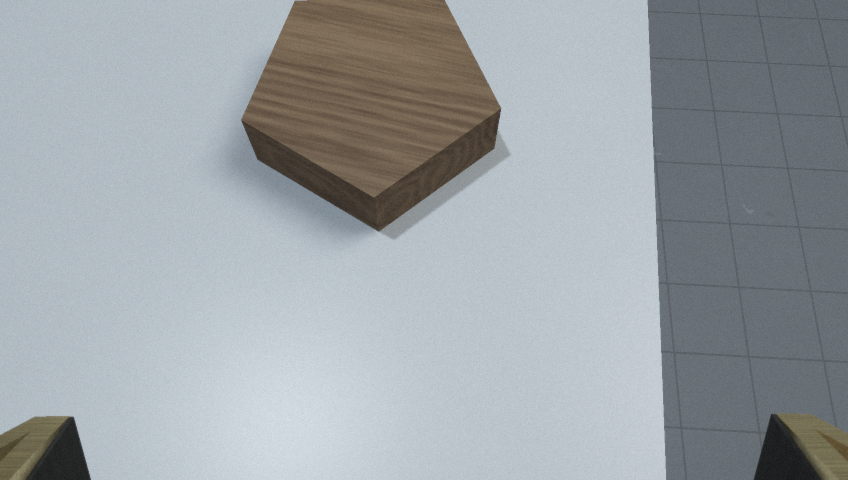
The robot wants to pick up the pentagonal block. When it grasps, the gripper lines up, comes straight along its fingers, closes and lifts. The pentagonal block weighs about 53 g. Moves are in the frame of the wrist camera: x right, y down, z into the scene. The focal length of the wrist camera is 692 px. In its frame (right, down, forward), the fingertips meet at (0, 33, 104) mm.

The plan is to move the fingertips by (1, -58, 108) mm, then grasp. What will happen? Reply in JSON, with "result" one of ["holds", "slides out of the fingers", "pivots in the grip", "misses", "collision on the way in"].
{"result": "collision on the way in"}
